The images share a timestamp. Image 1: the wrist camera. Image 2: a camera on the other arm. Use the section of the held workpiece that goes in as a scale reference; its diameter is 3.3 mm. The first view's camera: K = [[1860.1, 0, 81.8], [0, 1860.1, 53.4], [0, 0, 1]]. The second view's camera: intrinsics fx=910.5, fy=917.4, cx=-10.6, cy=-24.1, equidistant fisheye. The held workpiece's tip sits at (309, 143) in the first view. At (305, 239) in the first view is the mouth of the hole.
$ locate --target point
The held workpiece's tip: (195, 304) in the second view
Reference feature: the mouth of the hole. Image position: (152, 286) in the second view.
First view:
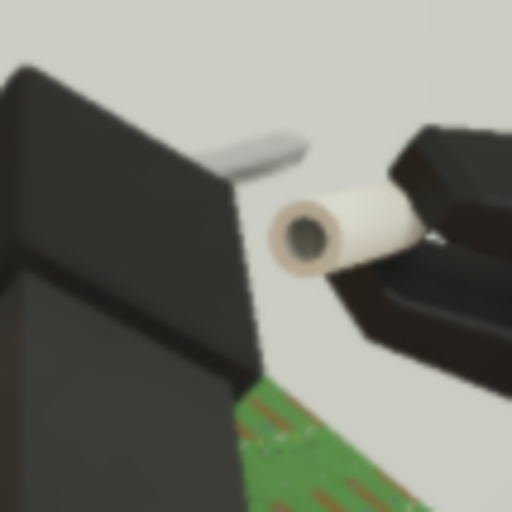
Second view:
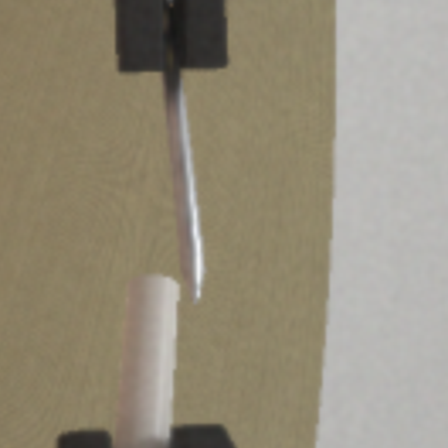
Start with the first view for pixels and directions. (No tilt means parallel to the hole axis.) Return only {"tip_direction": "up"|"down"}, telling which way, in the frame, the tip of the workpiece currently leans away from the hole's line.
{"tip_direction": "up"}
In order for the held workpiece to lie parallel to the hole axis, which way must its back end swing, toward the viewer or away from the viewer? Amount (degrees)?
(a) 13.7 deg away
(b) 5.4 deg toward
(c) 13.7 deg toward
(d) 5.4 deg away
b
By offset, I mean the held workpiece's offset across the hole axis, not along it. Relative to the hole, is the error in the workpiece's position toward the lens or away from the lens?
Toward the lens
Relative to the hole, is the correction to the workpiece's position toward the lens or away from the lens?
Away from the lens
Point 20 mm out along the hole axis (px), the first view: (218, 261)
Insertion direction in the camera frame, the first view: [0.43, 0.01, 0.90]
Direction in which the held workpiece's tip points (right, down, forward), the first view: [0.50, -0.07, 0.87]
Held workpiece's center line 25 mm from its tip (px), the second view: (179, 149)
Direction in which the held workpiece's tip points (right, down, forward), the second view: [-0.03, 0.71, -0.71]
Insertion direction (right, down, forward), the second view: [-0.15, 0.71, -0.69]
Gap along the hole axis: 0.2 mm
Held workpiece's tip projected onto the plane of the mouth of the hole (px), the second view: (195, 305)
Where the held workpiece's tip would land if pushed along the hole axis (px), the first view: (310, 143)
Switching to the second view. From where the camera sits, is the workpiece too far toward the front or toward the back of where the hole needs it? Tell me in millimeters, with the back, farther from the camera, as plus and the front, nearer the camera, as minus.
+5.6 mm
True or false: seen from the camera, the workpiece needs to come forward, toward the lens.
True
